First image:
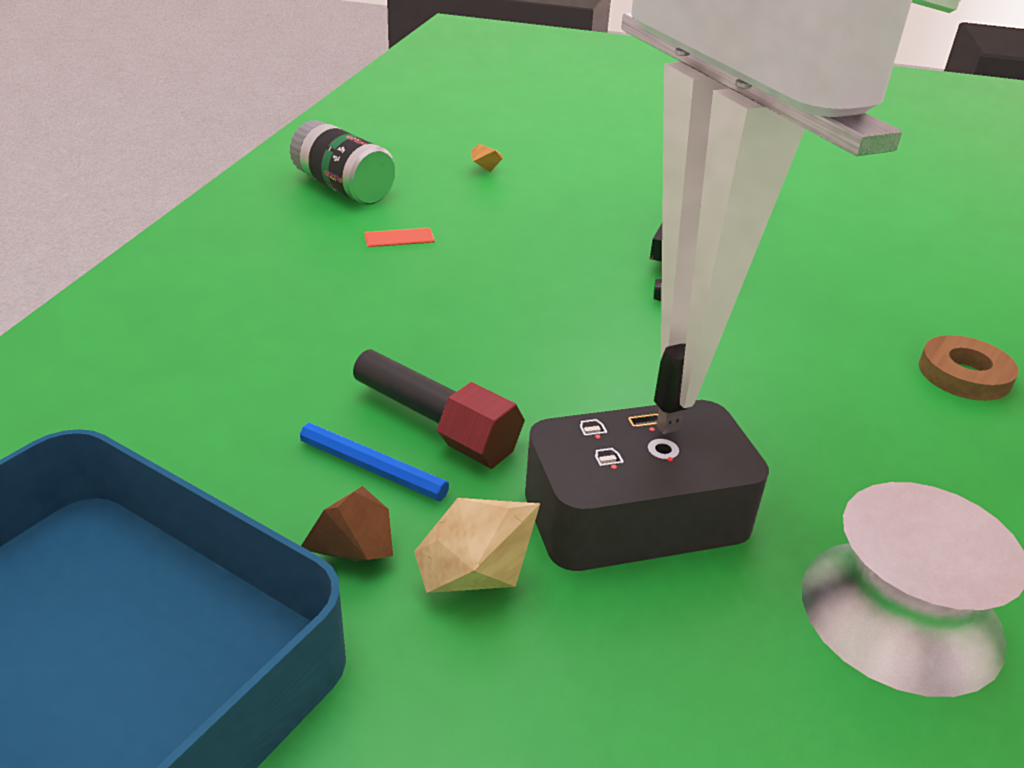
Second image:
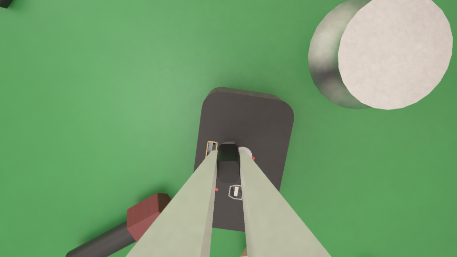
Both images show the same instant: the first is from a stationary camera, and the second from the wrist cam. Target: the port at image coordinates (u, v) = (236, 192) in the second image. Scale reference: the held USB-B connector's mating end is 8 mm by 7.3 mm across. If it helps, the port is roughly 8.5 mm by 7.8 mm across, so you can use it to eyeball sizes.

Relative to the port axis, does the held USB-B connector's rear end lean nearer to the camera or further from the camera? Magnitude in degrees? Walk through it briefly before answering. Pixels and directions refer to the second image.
Leading end at (228, 147)
30 mm back along its center line: (228, 166)
If it were straight, that would be at (228, 165)
The difference has a component of 0.6 px further from the camera
At about 1.92 px/mm, that's 0.6 / 1.92 = 0.3 mm
Its rear end leans asin(0.3 / 30) = 1° that way, so its leading end points nearer to the camera
Answer: further, 1°
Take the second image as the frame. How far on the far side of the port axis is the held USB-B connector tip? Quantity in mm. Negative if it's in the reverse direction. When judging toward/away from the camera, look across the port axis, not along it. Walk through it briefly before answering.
The second image: leading end at (228, 147), port at (236, 192)
The first image: leading end at (667, 427), port at (607, 456)
Let g be the gap along the axis, d the offset away from the second image's camera, and s the offset to the right in the second image
s ≈ -4.0 mm
In the second image it looks -25.9 mm out along the axis: 0.43 g + 0.9 d + 0.02 s = -25.9
In the first image it looks 15.4 mm out along the axis: 0.77 g - 0.37 d - 0.52 s = 15.4
Solving: g = 2.9 mm, d = -30.1 mm
Answer: -30.1
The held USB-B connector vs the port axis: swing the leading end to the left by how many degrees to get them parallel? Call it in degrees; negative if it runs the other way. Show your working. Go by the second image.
Leading end at (228, 147)
30 mm back along its center line: (228, 166)
If it were straight, that would be at (228, 165)
The difference has a component of 0.5 px to the right
At about 2.03 px/mm, that's 0.5 / 2.03 = 0.2 mm
Its rear end leans asin(0.2 / 30) = 0° that way
Answer: 0
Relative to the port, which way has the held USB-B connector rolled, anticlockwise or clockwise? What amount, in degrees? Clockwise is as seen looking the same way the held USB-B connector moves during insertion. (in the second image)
anticlockwise, 8°
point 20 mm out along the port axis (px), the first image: (613, 416)
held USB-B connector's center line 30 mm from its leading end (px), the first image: (678, 367)
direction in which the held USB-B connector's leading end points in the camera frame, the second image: [-0.01, -0.23, 0.97]
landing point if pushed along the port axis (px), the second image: (228, 146)
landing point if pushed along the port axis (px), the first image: (665, 432)
